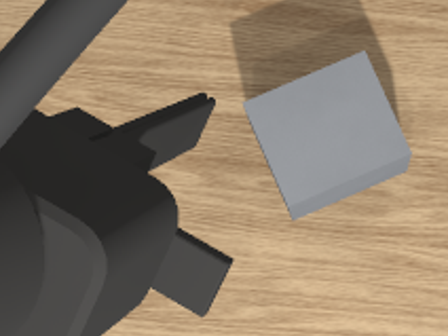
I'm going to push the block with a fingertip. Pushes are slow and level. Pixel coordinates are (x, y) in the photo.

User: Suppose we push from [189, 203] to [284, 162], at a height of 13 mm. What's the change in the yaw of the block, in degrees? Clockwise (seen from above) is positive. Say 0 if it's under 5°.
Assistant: 0
